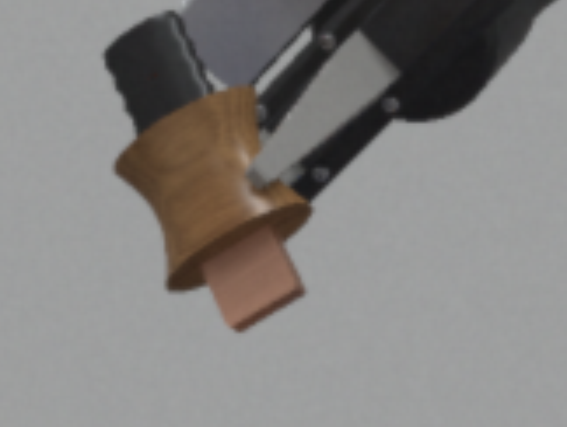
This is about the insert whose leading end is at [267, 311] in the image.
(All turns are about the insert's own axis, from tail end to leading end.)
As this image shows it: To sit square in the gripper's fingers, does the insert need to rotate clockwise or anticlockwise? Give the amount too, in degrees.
Anticlockwise, 27 degrees

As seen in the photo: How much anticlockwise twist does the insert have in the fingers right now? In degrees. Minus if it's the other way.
-27

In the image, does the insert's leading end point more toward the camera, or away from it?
Toward

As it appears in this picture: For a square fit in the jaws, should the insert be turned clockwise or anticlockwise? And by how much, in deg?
Anticlockwise, 27 degrees

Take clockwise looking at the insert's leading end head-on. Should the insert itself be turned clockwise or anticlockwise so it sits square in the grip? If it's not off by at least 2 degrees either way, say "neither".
Anticlockwise
